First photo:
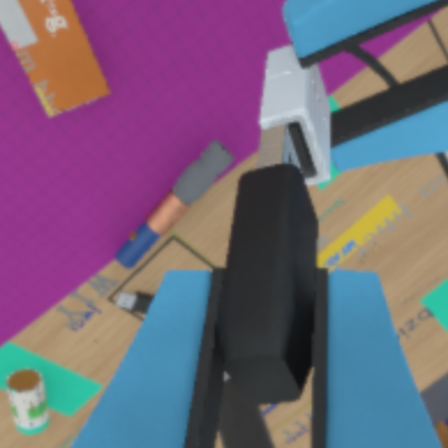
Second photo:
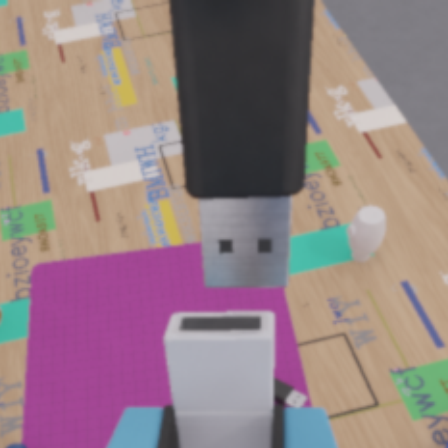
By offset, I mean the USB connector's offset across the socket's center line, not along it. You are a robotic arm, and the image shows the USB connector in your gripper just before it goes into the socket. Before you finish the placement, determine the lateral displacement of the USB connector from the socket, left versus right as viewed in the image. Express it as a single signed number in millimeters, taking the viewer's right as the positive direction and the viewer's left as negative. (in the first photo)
-2.2 mm

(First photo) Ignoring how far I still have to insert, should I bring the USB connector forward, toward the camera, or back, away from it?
I should bring it back.

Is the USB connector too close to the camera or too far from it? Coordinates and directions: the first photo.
Too close

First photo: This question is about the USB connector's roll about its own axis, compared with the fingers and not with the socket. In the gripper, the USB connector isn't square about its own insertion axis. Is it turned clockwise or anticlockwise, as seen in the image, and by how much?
anticlockwise, 14°
